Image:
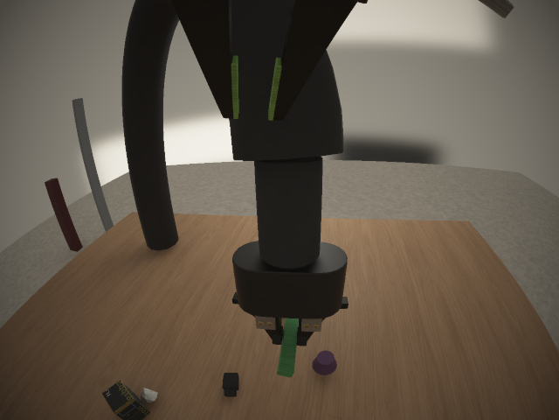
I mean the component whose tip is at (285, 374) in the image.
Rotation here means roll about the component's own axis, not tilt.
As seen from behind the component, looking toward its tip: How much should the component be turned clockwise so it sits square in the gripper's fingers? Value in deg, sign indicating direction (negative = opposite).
17

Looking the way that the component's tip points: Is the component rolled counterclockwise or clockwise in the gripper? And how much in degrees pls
counterclockwise, 17°

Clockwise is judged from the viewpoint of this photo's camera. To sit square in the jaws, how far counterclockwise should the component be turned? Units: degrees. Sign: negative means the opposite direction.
17
